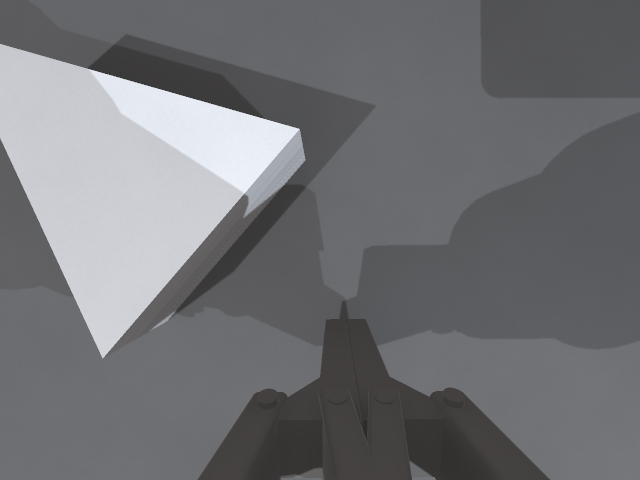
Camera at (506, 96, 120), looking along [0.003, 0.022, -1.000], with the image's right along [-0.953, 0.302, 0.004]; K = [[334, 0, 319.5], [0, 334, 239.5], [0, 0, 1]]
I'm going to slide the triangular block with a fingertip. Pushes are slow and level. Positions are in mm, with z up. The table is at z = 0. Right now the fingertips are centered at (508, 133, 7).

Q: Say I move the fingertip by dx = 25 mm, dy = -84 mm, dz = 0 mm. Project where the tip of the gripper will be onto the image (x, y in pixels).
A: (198, 126)

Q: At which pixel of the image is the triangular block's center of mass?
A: (153, 184)

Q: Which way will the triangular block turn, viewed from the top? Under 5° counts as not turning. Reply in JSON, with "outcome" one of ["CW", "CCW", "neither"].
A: {"outcome": "CCW"}

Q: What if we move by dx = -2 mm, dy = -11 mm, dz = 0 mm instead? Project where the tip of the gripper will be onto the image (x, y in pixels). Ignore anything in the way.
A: (340, 307)

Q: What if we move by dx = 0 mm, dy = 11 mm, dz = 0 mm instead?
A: (355, 370)
